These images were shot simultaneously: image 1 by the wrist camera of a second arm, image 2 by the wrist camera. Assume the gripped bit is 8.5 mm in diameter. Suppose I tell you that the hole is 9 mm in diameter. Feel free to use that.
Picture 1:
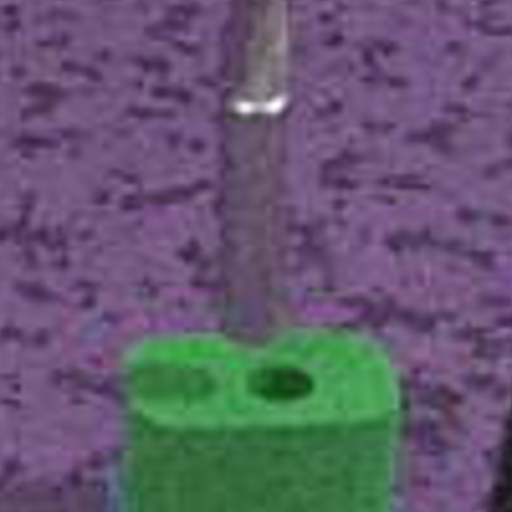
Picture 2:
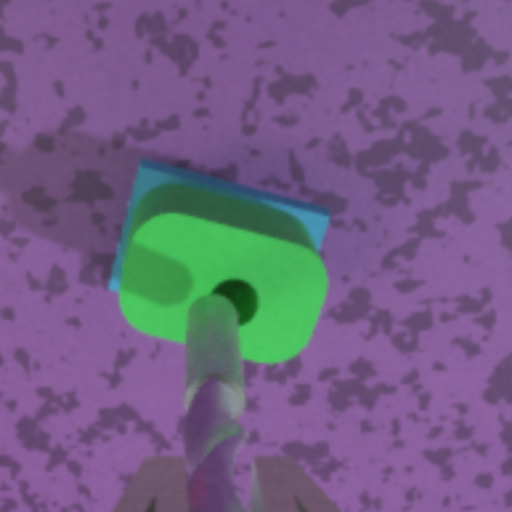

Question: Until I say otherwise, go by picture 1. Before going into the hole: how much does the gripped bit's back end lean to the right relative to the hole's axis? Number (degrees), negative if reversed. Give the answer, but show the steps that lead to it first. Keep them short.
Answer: Leading end at (251, 332)
30 mm back along its center line: (253, 125)
If it were straight, that would be at (260, 124)
The difference has a component of 6.4 px to the left
At about 8.27 px/mm, that's 6.4 / 8.27 = 0.8 mm
Its back end leans asin(0.8 / 30) = 2° that way, so its leading end points to the right
=> -2

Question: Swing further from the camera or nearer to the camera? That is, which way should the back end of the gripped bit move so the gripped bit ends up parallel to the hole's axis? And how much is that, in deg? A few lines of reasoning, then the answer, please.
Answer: If it were straight, the gripped bit would be seen about 58° from end-on
It's seen about 58° from end-on
Its back end leans 58 - 58 = 0°
=> 0 degrees

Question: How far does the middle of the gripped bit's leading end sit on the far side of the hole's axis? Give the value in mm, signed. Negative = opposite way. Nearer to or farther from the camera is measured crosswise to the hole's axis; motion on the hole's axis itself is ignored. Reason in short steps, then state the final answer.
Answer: Picture 1: leading end at (251, 332), hole at (279, 383)
Picture 2: leading end at (211, 316), hole at (233, 303)
Let g be the gap along the axis, d the offset away from picture 1's camera, and s the offset to the right in picture 1
s ≈ -4.0 mm
In picture 1 it looks 6.3 mm out along the axis: 0.84 g + 0.54 d = 6.3
In picture 2 it looks 1.5 mm out along the axis: 0.34 g - 0.76 d + 0.56 s = 1.5
Solving: g = 8.3 mm, d = -1.2 mm
=> -1.2

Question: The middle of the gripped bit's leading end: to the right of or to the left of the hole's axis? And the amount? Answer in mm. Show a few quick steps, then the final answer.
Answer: Leading end at (251, 332), hole at (279, 383)
Gap along the axis ≈ 8.3 mm
Pushed straight in, it lands at (248, 386)
Its miss has a component of 30.7 px to the left
Scale that way ≈ 7.71 px/mm
Offset = 30.7 / 7.71 = 4.0 mm
=> left, 4.0 mm
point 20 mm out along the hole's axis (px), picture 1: (286, 251)
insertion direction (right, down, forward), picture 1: [0.04, 0.88, 0.47]
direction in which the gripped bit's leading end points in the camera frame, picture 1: [0.07, 0.88, 0.47]
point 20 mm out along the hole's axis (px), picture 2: (240, 346)
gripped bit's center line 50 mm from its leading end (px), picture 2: (216, 457)
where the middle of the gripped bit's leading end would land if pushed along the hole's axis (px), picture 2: (210, 300)
